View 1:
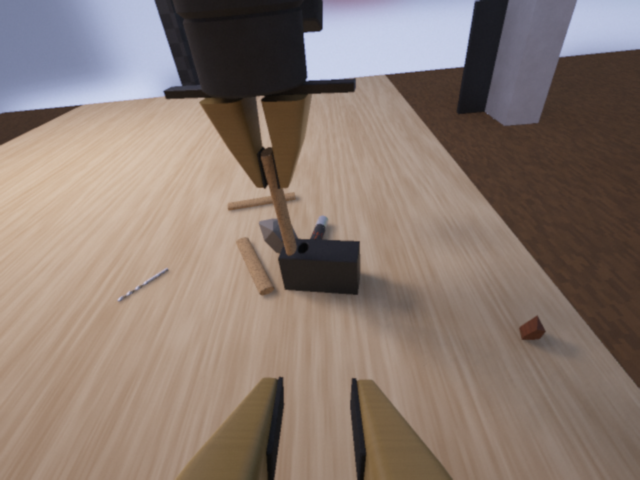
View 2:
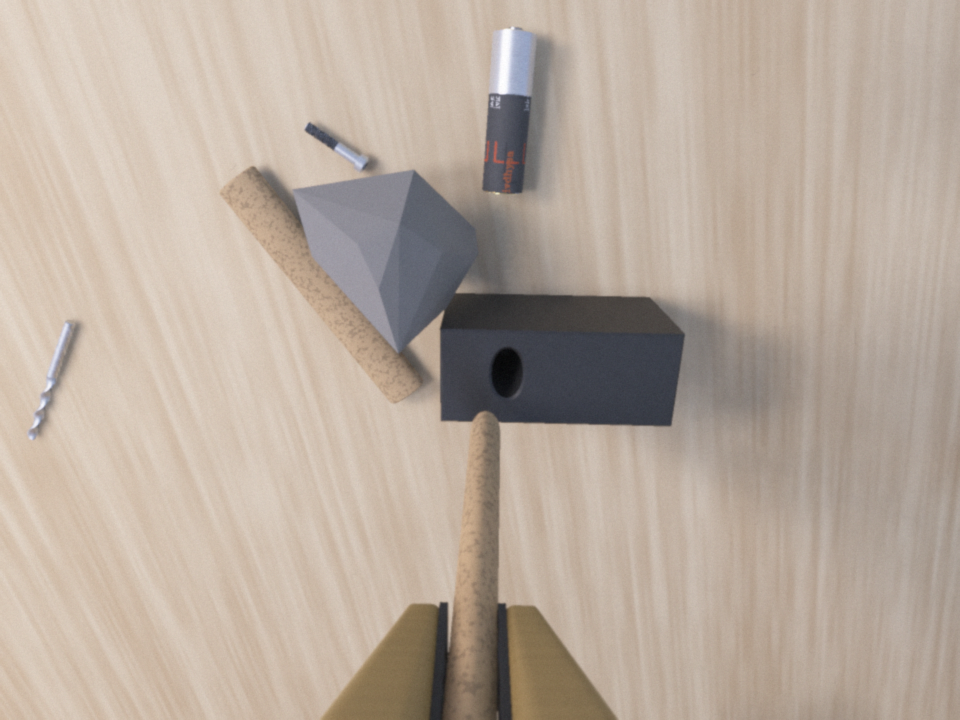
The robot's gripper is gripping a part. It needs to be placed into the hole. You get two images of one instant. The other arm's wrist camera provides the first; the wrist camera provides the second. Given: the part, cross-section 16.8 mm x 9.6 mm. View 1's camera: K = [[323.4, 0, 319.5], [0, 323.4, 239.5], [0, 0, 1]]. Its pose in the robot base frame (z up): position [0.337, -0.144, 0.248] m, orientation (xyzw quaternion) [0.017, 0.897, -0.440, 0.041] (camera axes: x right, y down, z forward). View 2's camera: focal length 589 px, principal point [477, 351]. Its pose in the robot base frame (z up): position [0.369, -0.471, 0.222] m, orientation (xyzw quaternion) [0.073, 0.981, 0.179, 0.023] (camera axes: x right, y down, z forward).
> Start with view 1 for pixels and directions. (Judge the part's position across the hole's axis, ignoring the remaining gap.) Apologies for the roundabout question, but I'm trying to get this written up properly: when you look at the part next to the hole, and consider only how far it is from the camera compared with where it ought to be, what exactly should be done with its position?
Move it farther from the camera
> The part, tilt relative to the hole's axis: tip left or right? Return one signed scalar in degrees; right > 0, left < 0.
3
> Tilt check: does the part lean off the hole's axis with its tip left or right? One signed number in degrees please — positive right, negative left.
3
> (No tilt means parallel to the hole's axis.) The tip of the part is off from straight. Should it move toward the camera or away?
toward
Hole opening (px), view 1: [303, 247]
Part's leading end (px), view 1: [291, 249]
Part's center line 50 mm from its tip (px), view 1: [281, 207]
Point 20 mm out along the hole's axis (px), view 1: [300, 231]
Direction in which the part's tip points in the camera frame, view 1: [0.12, 0.74, 0.66]
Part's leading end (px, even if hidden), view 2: [485, 432]
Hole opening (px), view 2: [507, 374]
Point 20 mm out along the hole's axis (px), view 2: [509, 401]
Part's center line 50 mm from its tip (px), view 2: [479, 544]
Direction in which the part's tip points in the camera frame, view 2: [0.04, -0.42, 0.91]
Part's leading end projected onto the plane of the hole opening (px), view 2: [485, 418]
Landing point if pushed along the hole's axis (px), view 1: [293, 257]
